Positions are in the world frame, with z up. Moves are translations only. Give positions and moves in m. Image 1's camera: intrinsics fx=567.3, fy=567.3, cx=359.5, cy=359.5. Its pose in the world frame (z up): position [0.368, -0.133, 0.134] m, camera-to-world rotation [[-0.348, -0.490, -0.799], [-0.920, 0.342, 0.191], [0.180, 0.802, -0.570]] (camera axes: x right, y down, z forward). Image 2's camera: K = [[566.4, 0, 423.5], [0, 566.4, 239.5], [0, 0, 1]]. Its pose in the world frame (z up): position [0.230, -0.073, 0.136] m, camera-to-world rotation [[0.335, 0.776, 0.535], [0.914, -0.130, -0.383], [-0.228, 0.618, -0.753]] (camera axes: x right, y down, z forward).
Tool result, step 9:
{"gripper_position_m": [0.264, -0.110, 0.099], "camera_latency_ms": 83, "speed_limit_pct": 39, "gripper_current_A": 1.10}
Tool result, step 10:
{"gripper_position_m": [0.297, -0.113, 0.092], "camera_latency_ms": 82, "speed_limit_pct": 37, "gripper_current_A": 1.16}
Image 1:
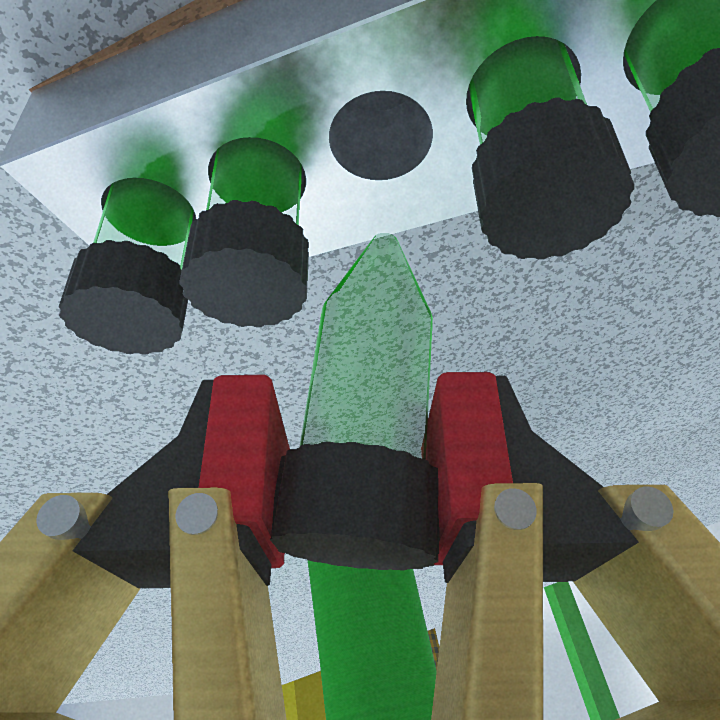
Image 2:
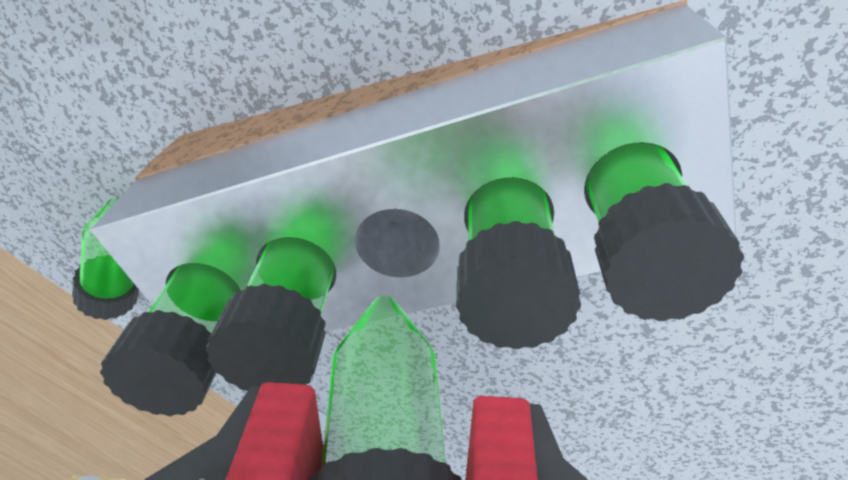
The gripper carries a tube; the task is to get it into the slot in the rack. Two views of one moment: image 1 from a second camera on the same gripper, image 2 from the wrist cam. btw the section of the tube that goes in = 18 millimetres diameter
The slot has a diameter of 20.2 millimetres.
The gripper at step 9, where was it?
[0.264, -0.110, 0.099]

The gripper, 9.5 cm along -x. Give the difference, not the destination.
[-0.095, 0.000, 0.000]

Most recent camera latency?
82 ms
